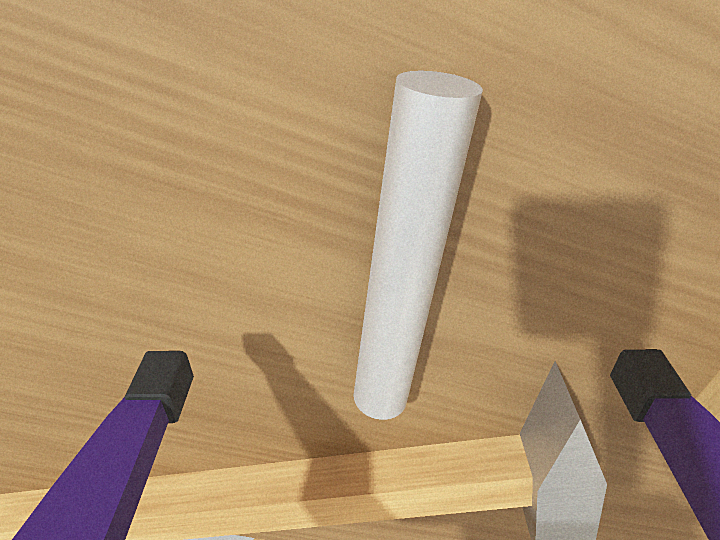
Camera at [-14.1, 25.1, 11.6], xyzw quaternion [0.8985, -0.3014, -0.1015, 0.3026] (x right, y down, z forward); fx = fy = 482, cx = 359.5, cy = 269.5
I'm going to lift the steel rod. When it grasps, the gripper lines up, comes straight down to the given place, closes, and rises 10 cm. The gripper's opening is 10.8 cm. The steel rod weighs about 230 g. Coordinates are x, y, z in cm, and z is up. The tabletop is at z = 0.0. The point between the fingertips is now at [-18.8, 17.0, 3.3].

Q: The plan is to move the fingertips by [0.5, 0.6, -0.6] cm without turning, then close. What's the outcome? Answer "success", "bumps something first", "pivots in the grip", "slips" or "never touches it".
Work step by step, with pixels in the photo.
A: Open fingertips: [194, 325] and [616, 323]
Their height above the table: 2.6 cm
Way in: clear.
Between the pads: nothing. They close 0.7 cm short of it.
Answer: never touches it

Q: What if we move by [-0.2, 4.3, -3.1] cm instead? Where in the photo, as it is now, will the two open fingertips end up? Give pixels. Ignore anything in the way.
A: [94, 191] and [502, 189]

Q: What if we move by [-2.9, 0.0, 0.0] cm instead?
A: [122, 406] and [512, 405]

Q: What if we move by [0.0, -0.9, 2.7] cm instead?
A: [186, 480] and [680, 479]
